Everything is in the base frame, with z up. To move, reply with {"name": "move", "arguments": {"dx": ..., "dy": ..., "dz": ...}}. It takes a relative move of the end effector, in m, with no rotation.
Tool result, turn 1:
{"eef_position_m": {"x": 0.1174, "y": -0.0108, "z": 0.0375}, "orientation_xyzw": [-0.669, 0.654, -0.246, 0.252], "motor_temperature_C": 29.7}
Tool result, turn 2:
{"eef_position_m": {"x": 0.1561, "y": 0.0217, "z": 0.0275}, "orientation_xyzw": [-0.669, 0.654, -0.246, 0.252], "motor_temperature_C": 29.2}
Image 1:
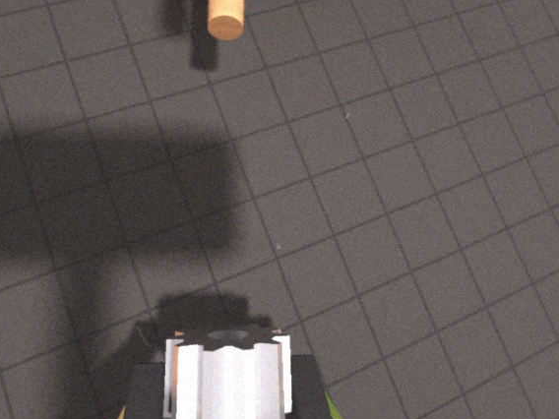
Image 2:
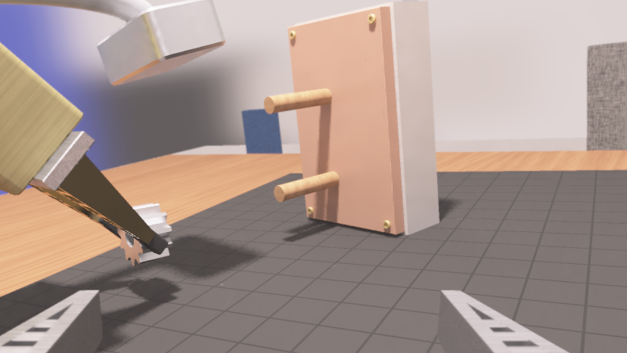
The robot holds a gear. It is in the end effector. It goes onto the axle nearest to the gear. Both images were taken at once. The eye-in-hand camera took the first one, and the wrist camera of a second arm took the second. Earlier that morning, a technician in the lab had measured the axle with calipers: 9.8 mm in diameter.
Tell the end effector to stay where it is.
{"name": "move", "arguments": {"dx": 0.0000, "dy": 0.0000, "dz": 0.0000}}
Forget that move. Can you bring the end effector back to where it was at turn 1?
{"name": "move", "arguments": {"dx": -0.0387, "dy": -0.0325, "dz": 0.0100}}
